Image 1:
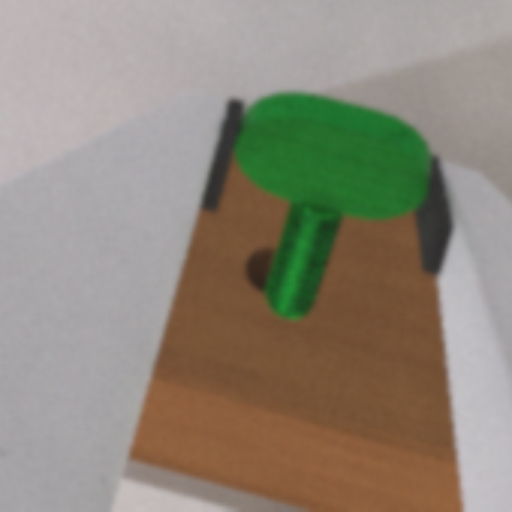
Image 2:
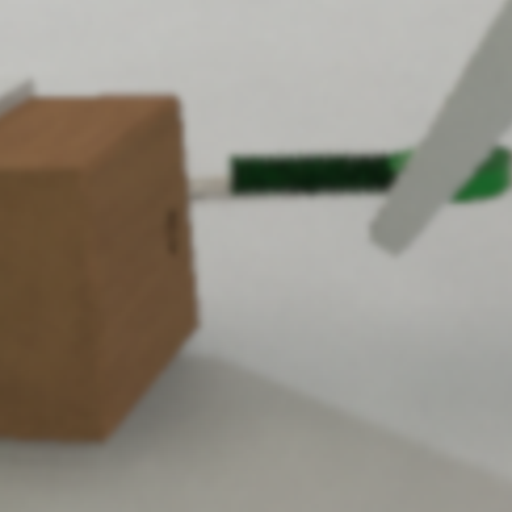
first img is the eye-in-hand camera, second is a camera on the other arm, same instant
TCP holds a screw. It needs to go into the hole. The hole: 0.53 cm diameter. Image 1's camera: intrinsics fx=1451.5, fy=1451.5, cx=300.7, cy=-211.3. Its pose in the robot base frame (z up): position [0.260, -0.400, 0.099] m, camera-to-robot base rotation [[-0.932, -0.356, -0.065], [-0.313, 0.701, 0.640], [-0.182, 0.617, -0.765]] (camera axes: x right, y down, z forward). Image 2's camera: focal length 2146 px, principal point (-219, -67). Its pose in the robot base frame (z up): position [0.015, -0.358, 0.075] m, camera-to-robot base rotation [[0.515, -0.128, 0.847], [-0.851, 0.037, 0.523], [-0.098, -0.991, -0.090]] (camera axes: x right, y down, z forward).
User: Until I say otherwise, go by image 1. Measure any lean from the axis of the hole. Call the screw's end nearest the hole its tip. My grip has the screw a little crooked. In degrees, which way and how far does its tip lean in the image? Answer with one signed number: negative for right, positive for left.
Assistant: -2°
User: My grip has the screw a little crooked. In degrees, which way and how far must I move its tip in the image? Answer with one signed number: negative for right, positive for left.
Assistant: 2°
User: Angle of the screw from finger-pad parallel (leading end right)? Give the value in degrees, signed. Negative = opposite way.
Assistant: 2
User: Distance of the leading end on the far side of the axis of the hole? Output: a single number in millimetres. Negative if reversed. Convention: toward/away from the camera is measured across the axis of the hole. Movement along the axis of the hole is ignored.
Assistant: -6.6
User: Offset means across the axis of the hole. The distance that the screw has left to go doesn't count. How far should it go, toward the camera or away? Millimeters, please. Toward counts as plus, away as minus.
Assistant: -6.6 mm
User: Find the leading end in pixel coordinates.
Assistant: (290, 296)
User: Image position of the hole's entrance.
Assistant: (270, 270)
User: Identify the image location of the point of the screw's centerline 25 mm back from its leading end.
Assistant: (337, 141)
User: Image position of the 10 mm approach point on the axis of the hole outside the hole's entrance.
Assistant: (289, 216)
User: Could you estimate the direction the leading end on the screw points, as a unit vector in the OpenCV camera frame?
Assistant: [-0.16, 0.75, 0.65]
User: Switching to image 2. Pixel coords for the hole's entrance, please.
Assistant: (172, 232)
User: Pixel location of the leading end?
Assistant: (231, 175)
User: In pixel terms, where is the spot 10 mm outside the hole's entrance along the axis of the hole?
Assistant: (262, 232)
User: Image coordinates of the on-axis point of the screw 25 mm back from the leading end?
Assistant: (472, 172)
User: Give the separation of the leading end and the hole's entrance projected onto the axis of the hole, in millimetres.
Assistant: 7.6 mm
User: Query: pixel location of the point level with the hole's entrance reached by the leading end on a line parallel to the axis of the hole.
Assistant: (163, 176)
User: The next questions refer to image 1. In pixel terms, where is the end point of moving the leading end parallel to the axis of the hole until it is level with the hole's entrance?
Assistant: (275, 336)
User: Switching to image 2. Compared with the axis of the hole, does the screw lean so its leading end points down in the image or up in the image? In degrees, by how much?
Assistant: down, 1 degree
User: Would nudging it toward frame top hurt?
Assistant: Yes
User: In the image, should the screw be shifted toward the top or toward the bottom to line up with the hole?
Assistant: Toward the bottom
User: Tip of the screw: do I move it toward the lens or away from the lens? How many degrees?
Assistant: Away from the lens, 2°
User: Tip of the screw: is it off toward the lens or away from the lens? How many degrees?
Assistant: Toward the lens, 2°
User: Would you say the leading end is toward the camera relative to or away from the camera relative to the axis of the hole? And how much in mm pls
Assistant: toward, 3.5 mm
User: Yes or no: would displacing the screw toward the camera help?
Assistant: No
